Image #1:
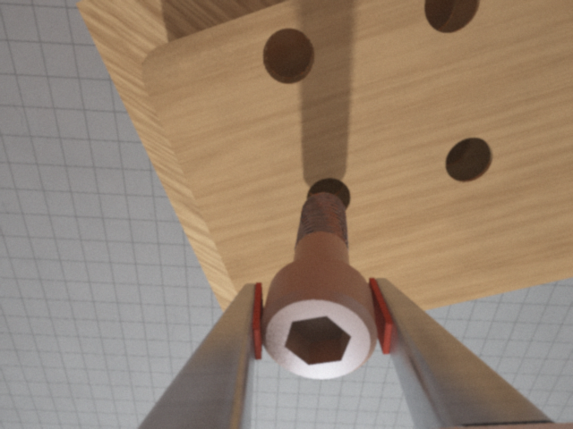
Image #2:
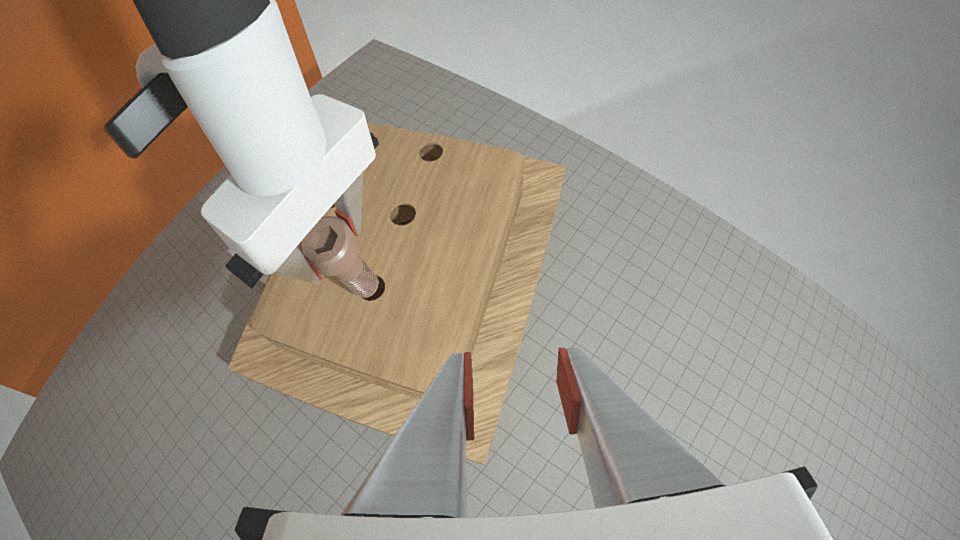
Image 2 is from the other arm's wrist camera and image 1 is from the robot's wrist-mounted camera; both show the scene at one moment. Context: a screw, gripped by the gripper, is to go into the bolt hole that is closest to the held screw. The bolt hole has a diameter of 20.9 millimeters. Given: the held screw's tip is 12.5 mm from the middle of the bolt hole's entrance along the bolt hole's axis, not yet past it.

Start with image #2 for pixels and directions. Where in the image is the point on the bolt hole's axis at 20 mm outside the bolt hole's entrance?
(364, 276)
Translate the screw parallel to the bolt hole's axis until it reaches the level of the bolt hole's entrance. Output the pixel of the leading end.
(369, 291)
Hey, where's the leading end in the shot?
(365, 284)
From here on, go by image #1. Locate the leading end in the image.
(323, 212)
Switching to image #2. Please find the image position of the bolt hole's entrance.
(371, 287)
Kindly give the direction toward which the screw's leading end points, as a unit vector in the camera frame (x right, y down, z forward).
[0.08, 0.35, 0.93]
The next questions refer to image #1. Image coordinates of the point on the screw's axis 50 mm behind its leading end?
(320, 278)
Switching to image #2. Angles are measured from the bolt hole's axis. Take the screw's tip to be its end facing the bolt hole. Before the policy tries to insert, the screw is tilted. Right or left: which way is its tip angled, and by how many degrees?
Right, 3 degrees
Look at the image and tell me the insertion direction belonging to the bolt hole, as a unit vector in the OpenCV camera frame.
[0.03, 0.43, 0.90]
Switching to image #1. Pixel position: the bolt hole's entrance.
(328, 198)
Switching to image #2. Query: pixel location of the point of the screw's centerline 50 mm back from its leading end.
(340, 258)
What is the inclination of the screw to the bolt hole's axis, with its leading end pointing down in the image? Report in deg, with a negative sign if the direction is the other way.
-5
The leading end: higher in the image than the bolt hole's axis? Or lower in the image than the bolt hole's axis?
lower
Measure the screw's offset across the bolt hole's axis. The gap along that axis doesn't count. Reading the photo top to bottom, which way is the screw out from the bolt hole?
Toward the bottom
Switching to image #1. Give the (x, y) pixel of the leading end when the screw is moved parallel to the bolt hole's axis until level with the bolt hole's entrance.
(321, 201)
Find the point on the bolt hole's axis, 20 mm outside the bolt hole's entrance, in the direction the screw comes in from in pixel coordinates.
(332, 217)
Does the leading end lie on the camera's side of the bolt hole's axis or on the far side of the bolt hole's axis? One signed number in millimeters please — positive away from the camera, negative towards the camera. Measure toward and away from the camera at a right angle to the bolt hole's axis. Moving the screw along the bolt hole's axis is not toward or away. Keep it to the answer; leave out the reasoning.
+0.3
